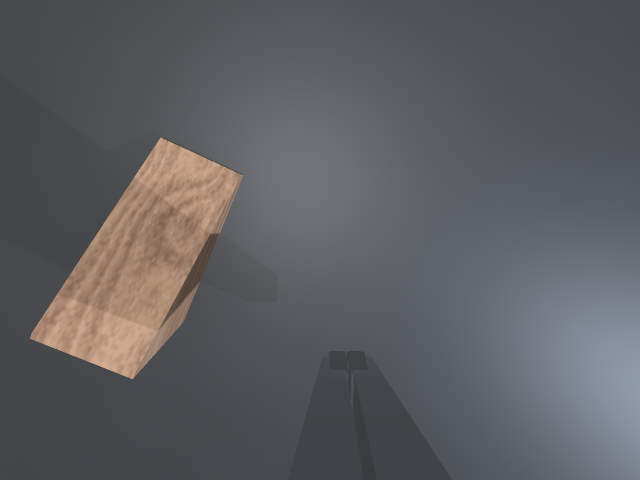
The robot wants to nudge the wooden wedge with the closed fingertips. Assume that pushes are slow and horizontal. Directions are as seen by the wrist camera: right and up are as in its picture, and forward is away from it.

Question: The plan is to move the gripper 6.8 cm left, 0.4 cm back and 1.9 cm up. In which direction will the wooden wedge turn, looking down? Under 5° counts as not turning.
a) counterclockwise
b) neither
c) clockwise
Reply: c
